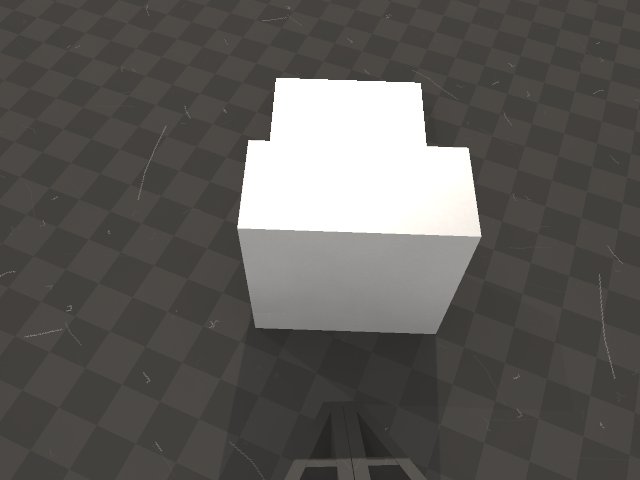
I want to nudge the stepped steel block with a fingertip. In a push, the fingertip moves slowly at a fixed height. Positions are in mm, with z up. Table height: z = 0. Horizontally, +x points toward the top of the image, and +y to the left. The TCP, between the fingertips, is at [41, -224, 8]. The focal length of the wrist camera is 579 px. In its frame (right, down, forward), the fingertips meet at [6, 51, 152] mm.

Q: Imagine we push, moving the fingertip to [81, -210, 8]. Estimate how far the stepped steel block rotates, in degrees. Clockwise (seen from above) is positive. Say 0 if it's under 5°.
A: 10

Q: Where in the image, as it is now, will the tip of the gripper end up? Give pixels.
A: [292, 297]

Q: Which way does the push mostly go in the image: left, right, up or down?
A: up

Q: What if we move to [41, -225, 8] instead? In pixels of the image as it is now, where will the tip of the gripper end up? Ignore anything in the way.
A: [347, 432]
